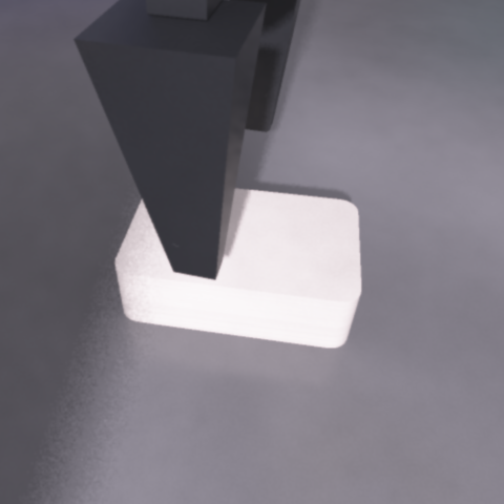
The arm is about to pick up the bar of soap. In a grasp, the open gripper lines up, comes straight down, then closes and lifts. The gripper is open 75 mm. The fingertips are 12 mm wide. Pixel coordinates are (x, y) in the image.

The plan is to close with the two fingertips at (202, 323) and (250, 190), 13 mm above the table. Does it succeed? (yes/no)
yes
